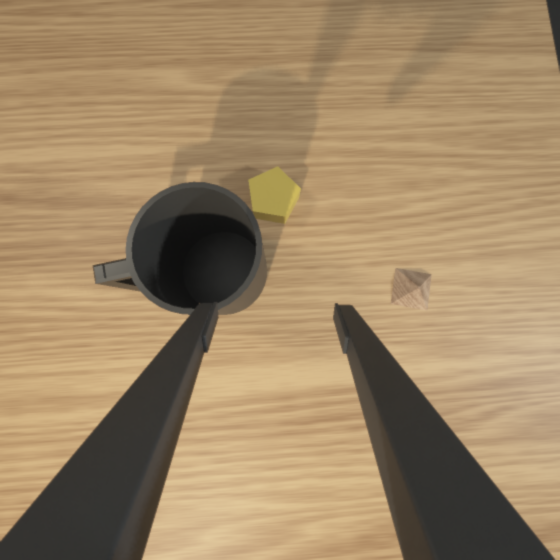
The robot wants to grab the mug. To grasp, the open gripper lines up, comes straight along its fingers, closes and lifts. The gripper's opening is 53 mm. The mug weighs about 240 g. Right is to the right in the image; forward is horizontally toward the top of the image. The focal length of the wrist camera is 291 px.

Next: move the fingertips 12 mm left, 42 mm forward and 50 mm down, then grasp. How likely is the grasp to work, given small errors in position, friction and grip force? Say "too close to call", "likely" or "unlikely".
likely

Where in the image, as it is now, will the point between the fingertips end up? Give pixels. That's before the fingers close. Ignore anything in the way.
[257, 245]

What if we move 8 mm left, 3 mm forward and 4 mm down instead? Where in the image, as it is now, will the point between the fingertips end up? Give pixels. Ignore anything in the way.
[258, 303]

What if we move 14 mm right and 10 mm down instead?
[304, 310]
